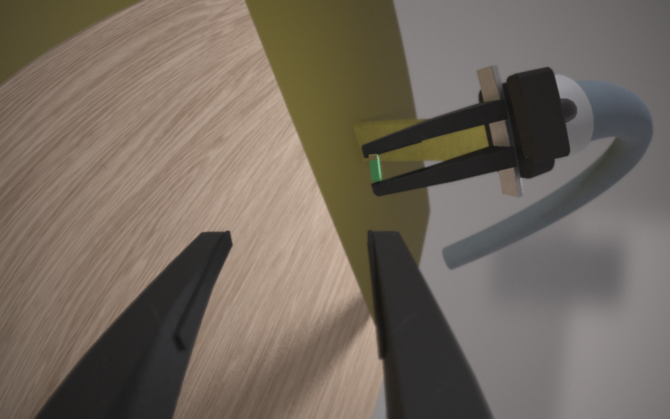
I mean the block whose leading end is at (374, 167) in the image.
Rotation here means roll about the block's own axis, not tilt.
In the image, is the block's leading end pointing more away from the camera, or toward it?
toward
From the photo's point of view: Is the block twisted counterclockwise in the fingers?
no
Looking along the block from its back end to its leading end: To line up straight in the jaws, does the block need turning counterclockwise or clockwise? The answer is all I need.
clockwise
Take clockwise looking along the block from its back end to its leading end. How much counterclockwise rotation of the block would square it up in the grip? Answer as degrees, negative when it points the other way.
-7
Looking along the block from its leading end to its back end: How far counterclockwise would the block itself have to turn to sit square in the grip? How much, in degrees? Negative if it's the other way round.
7
